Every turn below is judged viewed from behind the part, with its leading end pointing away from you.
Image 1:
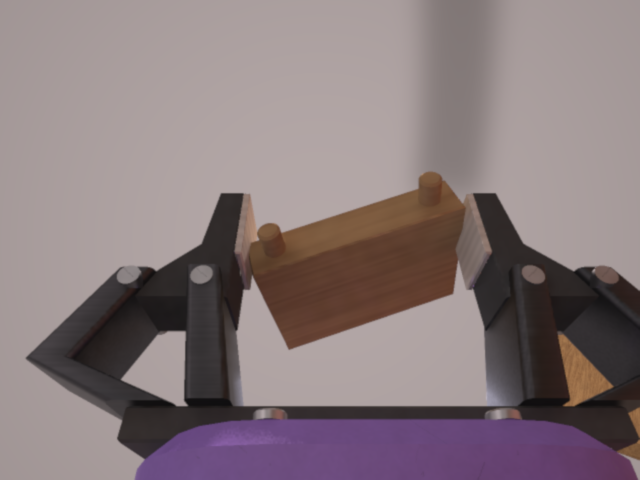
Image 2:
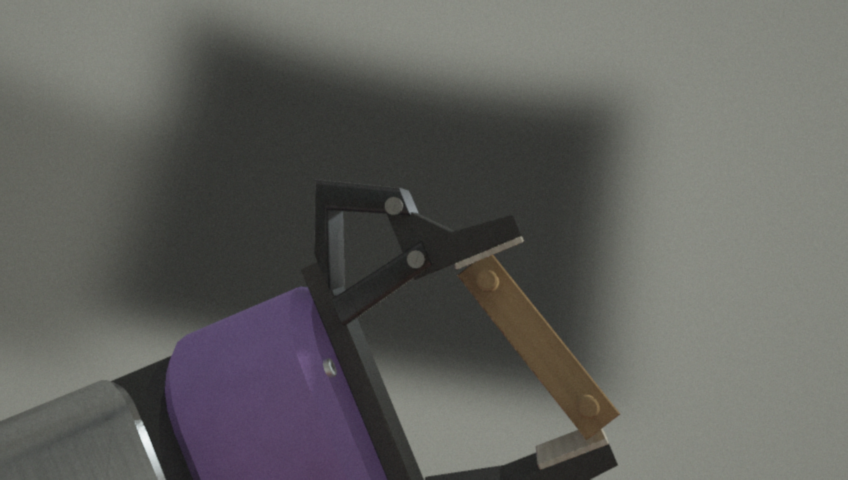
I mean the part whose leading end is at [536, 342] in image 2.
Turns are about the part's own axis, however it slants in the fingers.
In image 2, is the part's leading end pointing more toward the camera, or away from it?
Toward

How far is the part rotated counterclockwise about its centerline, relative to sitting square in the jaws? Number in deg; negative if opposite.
-16

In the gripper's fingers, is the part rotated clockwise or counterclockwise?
Clockwise
